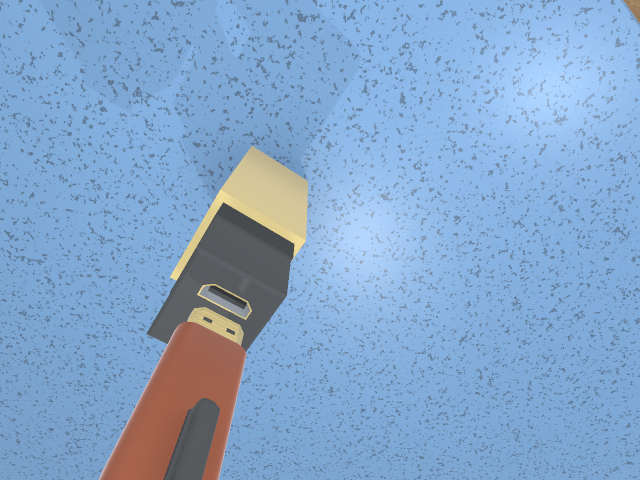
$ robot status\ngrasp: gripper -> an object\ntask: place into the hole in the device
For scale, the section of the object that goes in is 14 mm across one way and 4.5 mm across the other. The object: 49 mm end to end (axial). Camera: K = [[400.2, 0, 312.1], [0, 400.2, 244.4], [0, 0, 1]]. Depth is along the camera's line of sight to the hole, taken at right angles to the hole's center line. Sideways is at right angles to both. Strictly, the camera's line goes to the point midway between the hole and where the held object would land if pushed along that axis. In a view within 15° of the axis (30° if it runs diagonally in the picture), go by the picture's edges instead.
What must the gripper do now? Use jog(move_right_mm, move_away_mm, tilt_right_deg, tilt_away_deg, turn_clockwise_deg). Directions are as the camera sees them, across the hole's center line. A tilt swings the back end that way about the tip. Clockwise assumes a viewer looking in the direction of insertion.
jog(0.0, 0.0, 0, 0, 0)
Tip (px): (218, 321)
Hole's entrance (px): (226, 300)
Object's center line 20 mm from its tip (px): (198, 379)
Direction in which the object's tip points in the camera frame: [0.00, -0.42, 0.91]
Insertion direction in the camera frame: [0.00, -0.42, 0.91]
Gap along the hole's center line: 10.1 mm
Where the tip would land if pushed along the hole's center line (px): (226, 300)
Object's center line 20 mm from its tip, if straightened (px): (198, 379)
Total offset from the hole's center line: 0.0 mm
